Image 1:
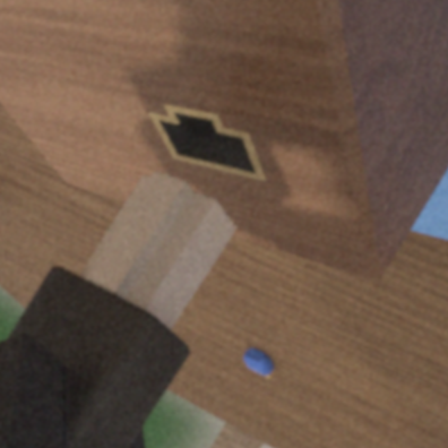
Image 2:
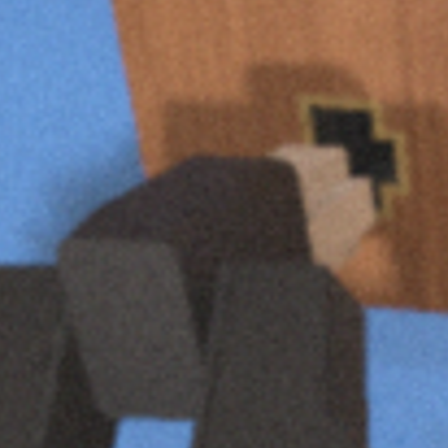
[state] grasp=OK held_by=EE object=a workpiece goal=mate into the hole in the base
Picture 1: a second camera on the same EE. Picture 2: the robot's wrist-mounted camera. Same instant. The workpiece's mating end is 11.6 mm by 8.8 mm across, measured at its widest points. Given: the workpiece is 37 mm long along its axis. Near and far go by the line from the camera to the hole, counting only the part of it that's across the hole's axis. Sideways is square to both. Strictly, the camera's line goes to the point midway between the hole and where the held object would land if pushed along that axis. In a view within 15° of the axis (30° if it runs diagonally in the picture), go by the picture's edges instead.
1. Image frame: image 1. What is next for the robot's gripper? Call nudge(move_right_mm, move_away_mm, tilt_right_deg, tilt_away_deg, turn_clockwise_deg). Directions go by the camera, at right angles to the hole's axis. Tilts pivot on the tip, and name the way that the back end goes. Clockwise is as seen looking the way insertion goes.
nudge(-1.6, 1.0, 2, -4, 4)
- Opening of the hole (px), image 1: [207, 146]
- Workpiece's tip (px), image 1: [189, 200]
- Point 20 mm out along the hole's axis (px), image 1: [123, 285]
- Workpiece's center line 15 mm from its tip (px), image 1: [122, 305]
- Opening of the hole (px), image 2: [346, 158]
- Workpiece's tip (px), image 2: [324, 198]
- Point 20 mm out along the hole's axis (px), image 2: [273, 229]
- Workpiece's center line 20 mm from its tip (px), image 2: [233, 263]
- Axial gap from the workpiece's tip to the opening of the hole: 0.0071 m
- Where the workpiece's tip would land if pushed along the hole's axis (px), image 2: [348, 174]
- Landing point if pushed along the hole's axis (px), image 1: [220, 149]

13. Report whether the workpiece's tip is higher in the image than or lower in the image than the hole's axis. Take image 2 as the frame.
Lower

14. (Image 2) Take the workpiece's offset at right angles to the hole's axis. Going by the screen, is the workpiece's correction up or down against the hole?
The correction is up on the screen.
